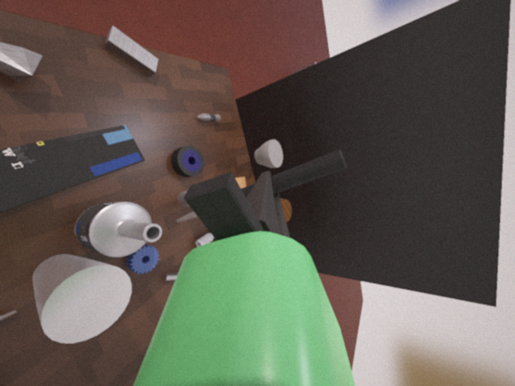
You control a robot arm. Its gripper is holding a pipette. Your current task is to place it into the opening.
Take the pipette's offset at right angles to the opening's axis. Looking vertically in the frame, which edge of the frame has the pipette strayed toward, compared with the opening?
The top edge

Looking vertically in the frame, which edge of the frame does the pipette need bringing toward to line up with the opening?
The bottom edge

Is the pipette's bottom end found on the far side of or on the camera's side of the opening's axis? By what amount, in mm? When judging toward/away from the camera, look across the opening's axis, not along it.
8.5 mm to the far side

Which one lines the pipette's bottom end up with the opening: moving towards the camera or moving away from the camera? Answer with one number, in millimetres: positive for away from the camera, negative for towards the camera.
-8.5

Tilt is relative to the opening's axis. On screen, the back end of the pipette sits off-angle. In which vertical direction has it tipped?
Up

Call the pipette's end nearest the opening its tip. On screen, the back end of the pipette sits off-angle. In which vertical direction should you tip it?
Down

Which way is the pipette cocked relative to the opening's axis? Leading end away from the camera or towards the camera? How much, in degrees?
6° towards
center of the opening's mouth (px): (153, 232)
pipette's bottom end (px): (177, 220)
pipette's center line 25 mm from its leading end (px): (201, 211)
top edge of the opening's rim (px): (154, 226)
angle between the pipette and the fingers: 83°
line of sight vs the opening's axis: 26°
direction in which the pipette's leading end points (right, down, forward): [-0.86, 0.32, 0.39]
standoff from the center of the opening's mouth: 15.5 mm
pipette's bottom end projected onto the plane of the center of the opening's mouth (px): (166, 220)
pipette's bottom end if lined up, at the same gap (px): (163, 234)
